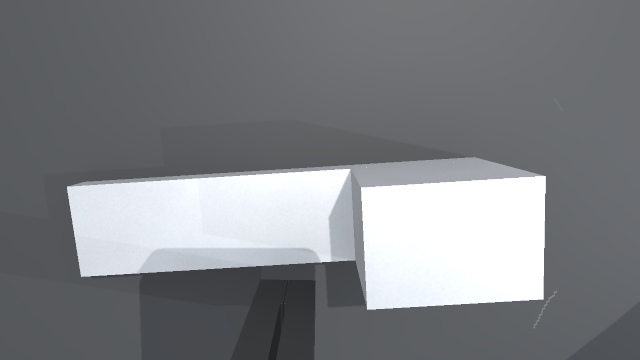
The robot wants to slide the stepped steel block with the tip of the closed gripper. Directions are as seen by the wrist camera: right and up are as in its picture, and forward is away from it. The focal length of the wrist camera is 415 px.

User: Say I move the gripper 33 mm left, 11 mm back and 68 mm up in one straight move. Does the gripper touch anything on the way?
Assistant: No

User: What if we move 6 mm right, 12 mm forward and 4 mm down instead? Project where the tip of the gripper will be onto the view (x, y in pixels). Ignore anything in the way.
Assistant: (306, 308)

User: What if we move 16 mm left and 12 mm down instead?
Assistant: (239, 342)
